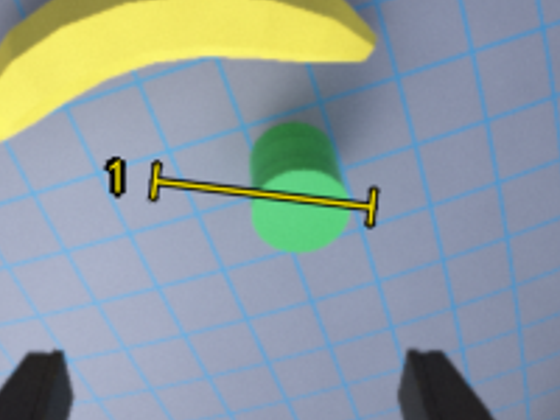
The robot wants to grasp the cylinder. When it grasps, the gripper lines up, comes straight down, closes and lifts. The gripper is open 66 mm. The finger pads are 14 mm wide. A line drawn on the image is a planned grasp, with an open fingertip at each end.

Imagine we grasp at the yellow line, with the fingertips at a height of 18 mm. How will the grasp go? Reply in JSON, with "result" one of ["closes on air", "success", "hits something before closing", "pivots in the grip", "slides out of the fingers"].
{"result": "success"}
